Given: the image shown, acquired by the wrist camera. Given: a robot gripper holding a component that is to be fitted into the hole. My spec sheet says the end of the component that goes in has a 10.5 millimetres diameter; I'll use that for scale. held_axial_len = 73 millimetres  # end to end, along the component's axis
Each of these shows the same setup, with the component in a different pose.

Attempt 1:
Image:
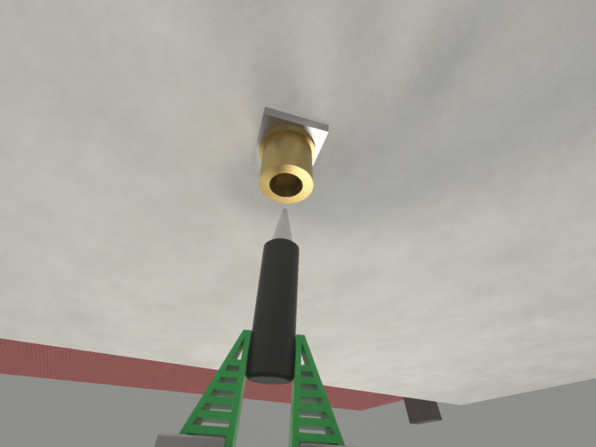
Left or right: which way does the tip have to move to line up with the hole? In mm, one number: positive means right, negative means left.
0.0

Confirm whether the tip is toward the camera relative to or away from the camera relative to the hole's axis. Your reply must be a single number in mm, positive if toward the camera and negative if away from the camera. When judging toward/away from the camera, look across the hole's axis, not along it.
-8.8

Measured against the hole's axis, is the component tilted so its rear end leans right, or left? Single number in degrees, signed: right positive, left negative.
-2.1
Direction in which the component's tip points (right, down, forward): [0.04, -0.79, 0.62]

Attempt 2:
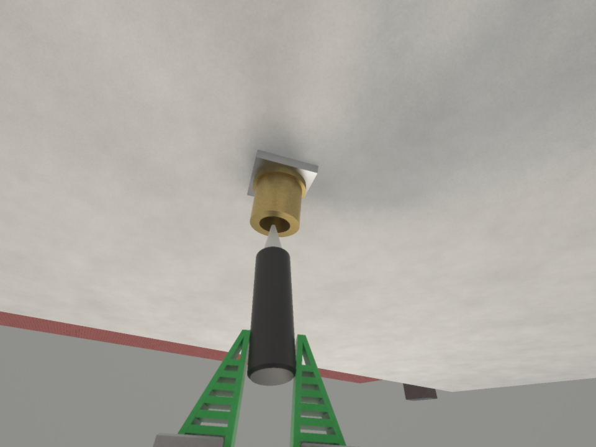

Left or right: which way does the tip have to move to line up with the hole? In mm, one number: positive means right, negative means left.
0.6

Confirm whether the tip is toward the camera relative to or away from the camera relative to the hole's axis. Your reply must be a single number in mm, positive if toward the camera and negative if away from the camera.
-0.6

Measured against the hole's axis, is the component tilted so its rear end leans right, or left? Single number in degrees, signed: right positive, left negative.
4.4
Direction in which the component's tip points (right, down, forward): [-0.06, -0.65, 0.76]

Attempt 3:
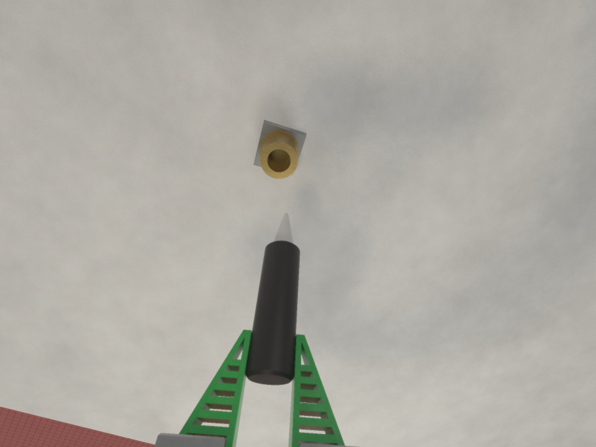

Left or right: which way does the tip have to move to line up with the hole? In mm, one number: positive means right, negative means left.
-3.8

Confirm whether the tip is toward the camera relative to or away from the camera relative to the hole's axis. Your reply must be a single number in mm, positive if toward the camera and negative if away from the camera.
-7.4

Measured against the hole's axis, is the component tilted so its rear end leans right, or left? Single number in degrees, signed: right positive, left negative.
-5.3
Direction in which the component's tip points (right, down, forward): [0.05, -0.75, 0.66]

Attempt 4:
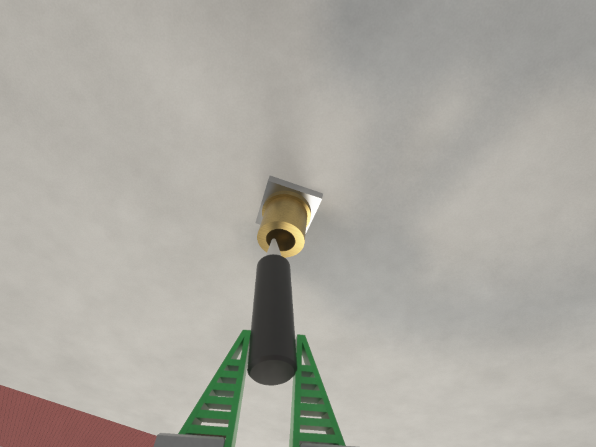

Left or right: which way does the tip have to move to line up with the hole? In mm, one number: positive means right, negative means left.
3.6

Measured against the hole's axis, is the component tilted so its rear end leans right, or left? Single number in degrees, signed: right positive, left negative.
7.6
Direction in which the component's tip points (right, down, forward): [-0.06, -0.52, 0.85]

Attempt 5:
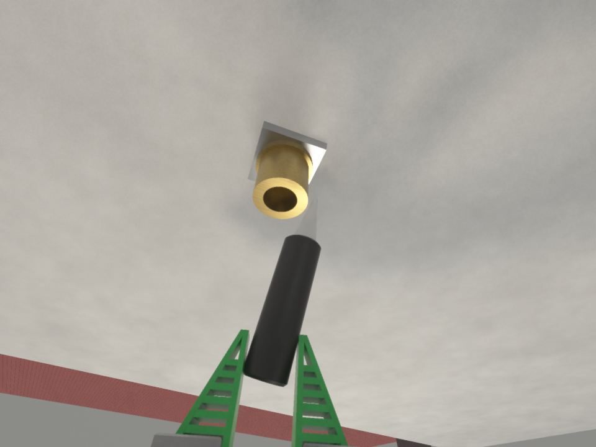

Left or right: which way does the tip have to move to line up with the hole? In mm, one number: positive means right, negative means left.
-16.0

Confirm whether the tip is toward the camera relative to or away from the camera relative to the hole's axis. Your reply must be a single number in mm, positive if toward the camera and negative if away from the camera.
3.6

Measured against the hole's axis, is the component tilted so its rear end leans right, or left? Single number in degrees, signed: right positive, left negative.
-11.8
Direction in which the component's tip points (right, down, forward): [0.26, -0.85, 0.45]

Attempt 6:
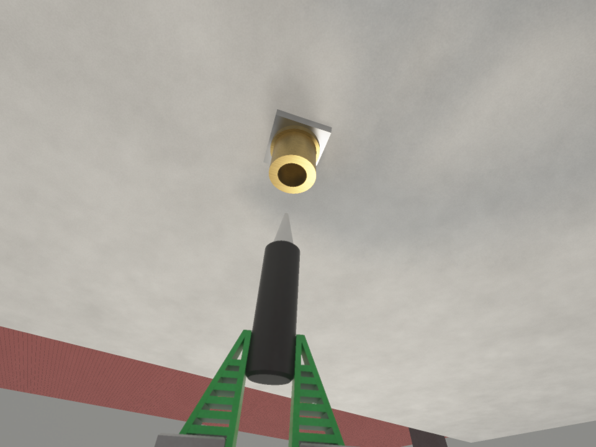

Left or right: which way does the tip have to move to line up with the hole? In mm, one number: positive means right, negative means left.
0.7

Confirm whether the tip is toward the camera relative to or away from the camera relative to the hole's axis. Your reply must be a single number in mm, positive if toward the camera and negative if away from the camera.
-4.8

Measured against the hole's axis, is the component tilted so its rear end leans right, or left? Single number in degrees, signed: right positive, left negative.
0.6
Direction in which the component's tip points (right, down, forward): [0.05, -0.75, 0.66]

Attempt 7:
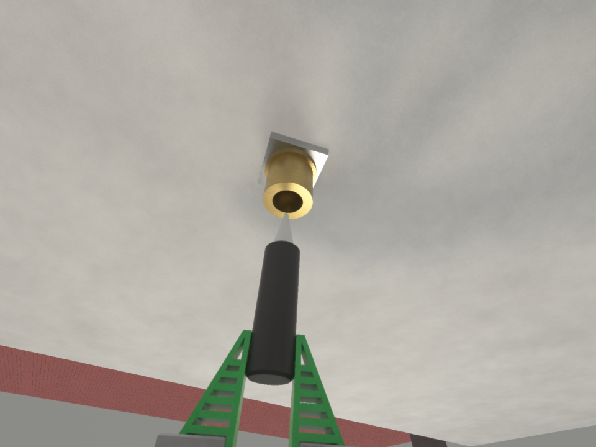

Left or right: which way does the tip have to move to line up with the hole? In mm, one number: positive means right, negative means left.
0.0

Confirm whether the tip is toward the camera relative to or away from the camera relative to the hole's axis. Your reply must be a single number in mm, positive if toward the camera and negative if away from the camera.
0.0

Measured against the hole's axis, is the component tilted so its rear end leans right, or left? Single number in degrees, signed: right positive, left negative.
0.0
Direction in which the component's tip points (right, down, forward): [0.05, -0.75, 0.66]

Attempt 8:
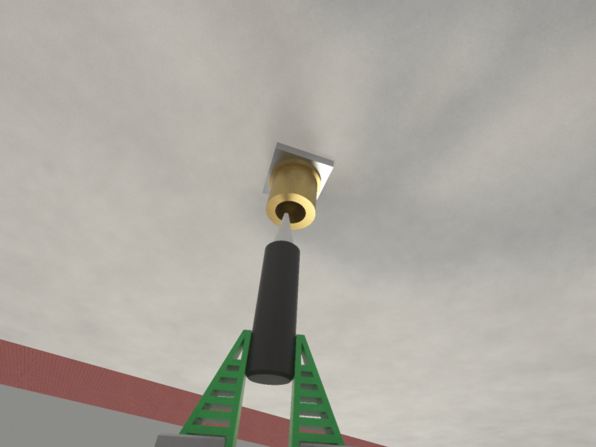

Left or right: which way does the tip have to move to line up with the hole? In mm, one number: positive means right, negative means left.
1.9

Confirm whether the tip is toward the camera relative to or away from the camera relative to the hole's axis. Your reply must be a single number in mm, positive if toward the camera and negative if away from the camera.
3.0

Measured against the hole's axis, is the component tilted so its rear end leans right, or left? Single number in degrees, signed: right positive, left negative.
3.0
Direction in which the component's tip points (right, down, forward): [0.05, -0.75, 0.66]
